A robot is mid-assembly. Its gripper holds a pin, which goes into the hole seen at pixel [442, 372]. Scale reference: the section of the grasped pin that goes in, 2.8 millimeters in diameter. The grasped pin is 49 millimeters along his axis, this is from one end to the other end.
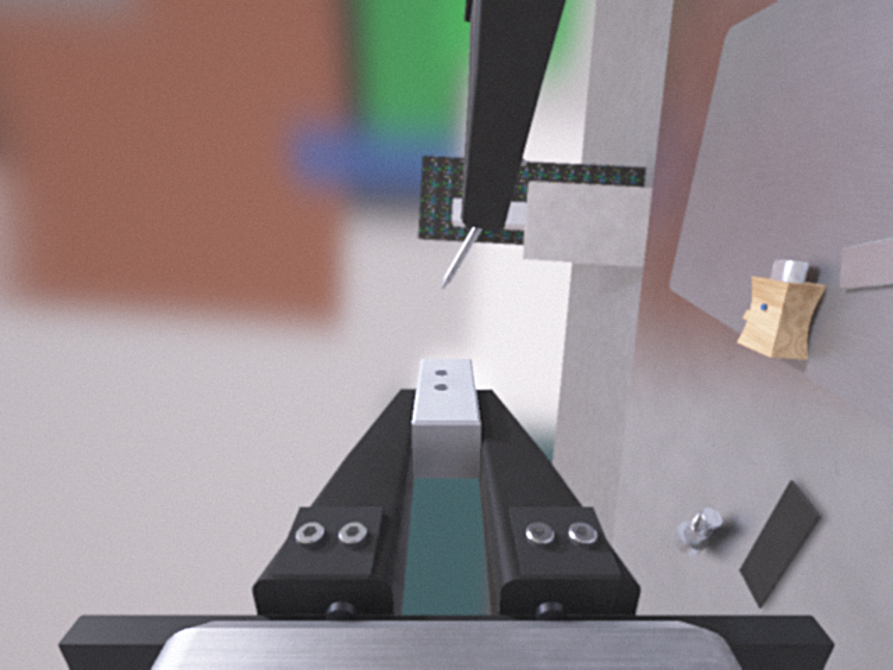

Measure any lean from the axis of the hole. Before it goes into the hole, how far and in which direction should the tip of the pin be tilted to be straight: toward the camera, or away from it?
14° away from the camera
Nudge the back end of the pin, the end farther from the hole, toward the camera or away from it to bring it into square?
Toward the camera
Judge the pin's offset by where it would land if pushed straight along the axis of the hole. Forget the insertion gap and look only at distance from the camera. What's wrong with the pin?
Too far from the camera.
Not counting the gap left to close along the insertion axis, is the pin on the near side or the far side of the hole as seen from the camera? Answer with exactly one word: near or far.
far
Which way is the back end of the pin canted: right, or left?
It's canted right.
